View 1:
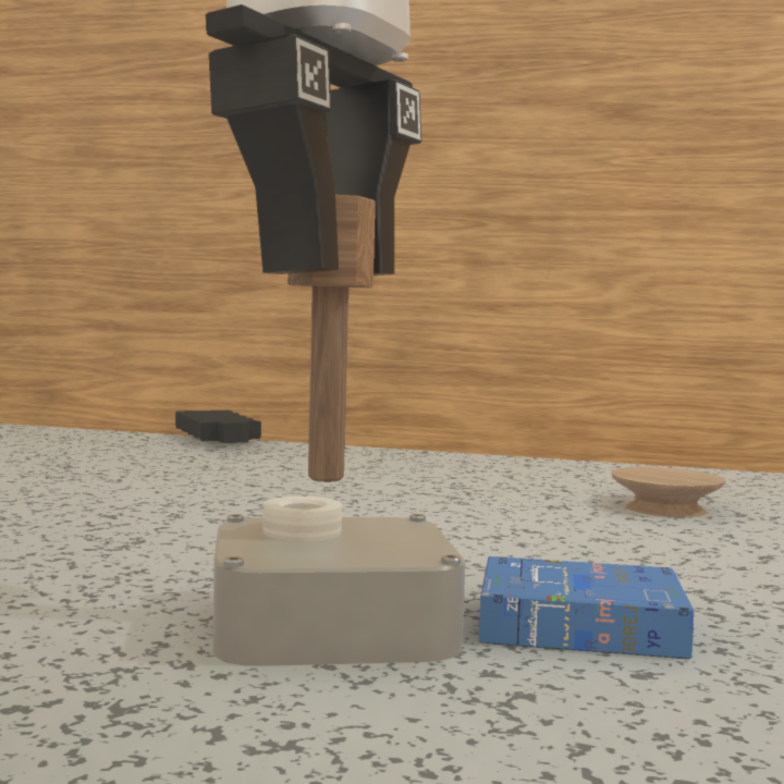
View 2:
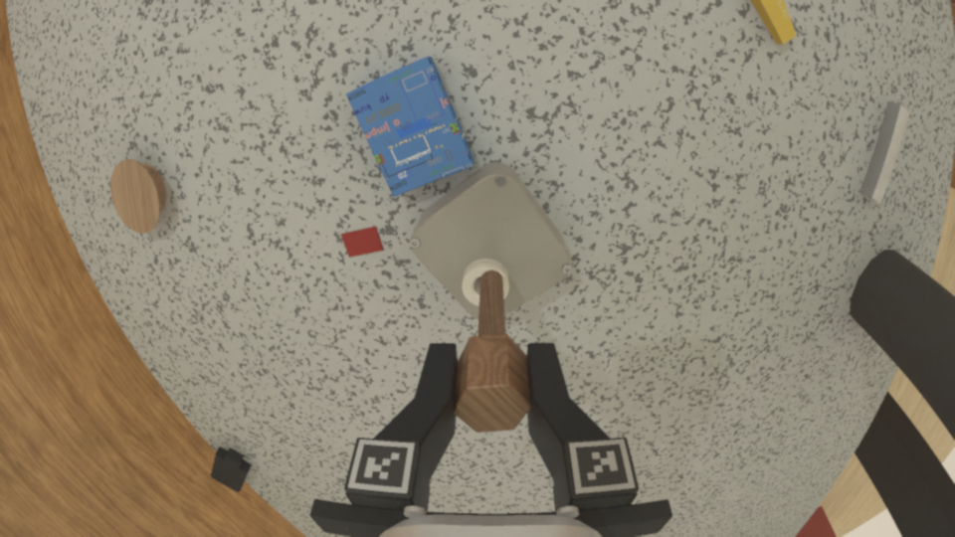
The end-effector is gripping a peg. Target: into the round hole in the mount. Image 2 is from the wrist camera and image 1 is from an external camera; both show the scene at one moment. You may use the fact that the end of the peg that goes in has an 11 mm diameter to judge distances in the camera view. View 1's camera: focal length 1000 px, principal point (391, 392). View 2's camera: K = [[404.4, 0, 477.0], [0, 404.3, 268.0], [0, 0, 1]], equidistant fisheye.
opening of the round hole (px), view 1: (302, 503)
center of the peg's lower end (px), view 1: (325, 479)
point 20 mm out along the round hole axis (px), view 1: (304, 440)
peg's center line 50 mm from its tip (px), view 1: (329, 314)
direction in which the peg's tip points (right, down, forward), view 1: [-0.03, 1.00, 0.09]
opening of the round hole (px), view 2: (485, 287)
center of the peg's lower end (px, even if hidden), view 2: (491, 279)
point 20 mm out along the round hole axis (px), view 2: (485, 308)
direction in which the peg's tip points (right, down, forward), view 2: [0.03, -0.47, 0.88]
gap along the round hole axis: 9.2 mm
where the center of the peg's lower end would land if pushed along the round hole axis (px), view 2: (491, 270)
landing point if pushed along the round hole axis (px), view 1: (325, 509)
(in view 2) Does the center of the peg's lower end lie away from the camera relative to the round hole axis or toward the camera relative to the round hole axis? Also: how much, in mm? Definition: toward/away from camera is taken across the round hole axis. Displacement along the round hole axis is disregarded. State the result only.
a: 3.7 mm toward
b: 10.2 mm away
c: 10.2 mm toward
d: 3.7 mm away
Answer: c
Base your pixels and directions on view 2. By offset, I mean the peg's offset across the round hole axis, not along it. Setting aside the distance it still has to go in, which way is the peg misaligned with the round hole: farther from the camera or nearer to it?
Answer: Nearer
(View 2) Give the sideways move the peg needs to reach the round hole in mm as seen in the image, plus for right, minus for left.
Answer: -3.0 mm
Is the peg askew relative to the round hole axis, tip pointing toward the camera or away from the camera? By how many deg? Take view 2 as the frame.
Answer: 0°
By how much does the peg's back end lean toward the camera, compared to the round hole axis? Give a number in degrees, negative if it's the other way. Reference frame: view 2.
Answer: 0
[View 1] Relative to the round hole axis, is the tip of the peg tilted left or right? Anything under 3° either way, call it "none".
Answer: none
